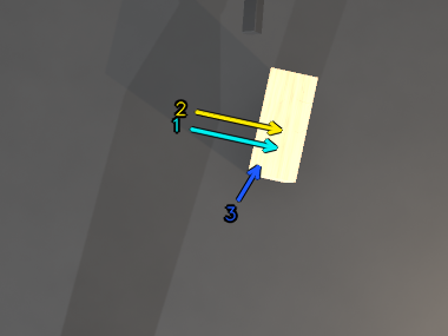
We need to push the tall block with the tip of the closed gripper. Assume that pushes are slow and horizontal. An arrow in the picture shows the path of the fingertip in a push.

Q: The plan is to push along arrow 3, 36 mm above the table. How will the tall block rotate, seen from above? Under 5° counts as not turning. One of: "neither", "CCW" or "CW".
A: neither
